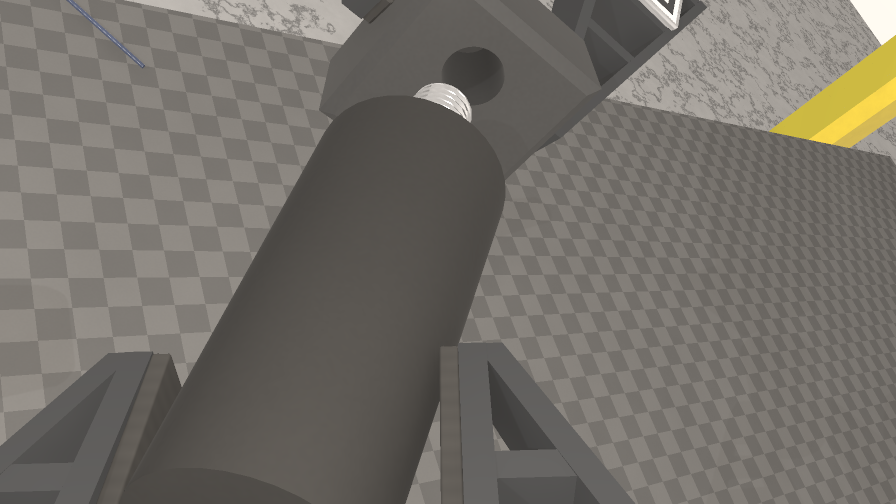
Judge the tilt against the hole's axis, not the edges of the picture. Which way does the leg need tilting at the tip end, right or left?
Left
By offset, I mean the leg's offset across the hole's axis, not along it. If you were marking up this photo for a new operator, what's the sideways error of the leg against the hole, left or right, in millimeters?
Left, 5 mm
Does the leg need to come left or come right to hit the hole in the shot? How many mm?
Right, 5 mm
